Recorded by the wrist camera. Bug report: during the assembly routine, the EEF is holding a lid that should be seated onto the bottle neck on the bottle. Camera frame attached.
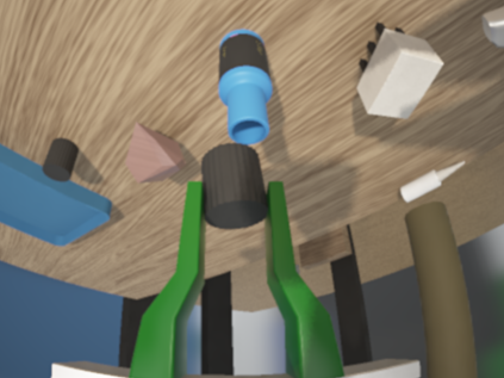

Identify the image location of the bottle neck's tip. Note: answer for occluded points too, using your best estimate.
(248, 132)

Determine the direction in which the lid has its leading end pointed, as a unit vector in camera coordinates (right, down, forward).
[-0.11, -0.79, 0.60]

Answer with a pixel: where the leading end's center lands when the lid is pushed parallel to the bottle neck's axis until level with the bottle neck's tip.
(229, 144)

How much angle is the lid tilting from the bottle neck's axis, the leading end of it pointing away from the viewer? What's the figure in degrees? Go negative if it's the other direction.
0

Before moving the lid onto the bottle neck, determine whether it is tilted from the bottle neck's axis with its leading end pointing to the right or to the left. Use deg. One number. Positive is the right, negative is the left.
-4

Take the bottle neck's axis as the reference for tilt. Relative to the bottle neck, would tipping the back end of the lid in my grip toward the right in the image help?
No

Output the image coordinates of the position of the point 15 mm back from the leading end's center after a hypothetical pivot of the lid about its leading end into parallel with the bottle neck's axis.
(231, 195)

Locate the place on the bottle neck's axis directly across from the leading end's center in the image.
(249, 148)

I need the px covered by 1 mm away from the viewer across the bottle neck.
1.8

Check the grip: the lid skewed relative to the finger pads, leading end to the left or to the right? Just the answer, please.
Left

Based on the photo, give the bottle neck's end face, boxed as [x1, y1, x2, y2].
[228, 117, 269, 145]

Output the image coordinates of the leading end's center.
(230, 161)

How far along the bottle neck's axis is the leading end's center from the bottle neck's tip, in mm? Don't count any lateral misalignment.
8.2 mm

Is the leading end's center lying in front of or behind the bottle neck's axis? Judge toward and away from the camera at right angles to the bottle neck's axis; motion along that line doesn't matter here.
Behind

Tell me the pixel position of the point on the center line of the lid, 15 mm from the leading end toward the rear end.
(234, 195)
